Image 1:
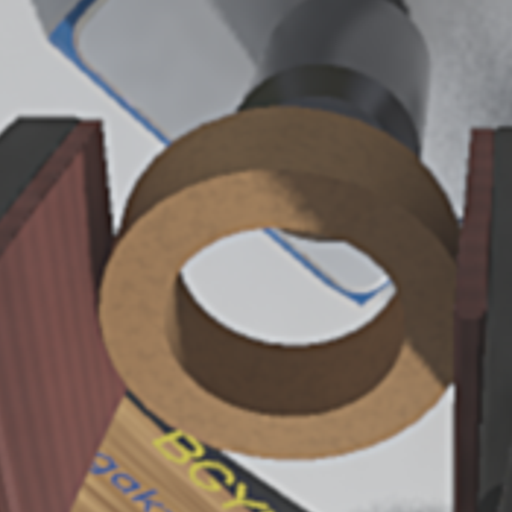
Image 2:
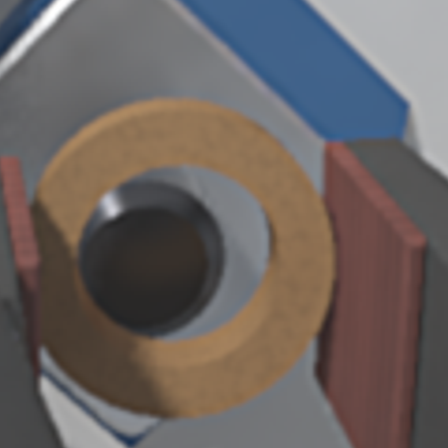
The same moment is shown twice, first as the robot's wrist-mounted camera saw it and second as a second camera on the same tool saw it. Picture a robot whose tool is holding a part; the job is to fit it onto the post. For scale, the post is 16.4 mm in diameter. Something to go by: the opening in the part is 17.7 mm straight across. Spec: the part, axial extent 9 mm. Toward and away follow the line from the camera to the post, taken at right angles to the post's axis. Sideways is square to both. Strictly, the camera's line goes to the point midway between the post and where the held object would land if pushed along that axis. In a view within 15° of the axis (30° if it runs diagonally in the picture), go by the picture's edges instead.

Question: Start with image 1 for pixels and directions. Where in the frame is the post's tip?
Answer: (320, 166)
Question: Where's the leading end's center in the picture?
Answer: (290, 256)
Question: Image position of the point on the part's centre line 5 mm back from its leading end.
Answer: (286, 295)
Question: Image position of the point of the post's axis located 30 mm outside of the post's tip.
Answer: (263, 374)
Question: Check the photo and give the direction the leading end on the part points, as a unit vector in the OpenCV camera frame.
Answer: [-0.06, -0.53, 0.85]
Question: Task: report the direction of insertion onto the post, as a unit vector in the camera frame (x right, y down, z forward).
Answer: [0.02, -0.42, 0.91]
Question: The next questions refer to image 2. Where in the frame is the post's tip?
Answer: (144, 268)
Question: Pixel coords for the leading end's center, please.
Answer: (172, 246)
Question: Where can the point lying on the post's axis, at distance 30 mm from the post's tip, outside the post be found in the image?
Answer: (186, 391)
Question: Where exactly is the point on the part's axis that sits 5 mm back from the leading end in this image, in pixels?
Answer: (175, 258)
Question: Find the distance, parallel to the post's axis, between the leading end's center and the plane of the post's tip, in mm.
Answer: 7 mm
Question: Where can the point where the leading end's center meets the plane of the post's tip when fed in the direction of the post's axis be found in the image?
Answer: (162, 223)
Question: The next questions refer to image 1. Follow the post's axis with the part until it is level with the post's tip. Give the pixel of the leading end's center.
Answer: (302, 214)
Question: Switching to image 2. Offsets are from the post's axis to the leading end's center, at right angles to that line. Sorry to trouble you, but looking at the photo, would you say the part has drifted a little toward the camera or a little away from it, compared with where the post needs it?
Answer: toward
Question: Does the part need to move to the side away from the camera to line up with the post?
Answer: Yes
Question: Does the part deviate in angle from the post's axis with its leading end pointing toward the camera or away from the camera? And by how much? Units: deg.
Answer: away, 8°
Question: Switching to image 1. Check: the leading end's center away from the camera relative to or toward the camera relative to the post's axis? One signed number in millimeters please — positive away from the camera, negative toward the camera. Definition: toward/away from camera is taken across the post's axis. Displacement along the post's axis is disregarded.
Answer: 5
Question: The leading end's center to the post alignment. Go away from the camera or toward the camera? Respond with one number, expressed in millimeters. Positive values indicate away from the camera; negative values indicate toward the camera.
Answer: -5
